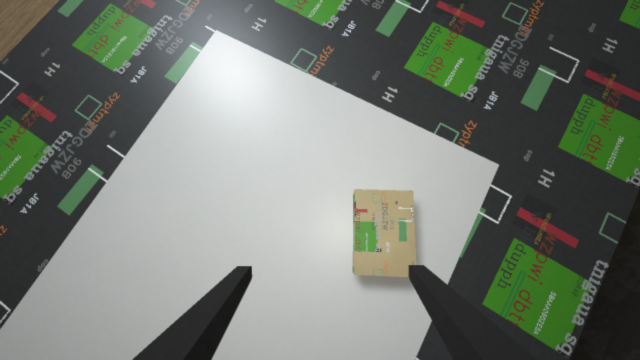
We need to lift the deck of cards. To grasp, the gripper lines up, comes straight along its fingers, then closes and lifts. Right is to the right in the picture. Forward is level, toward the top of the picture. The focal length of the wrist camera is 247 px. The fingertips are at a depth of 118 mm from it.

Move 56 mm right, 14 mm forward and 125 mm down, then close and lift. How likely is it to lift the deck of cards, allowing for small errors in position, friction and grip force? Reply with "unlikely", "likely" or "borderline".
likely
